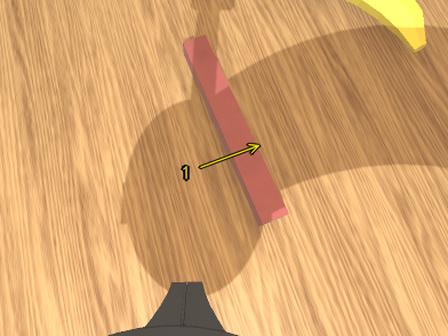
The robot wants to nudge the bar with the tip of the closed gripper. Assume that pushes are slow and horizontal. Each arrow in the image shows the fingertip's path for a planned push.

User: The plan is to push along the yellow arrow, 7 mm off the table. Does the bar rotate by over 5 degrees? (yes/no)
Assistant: yes
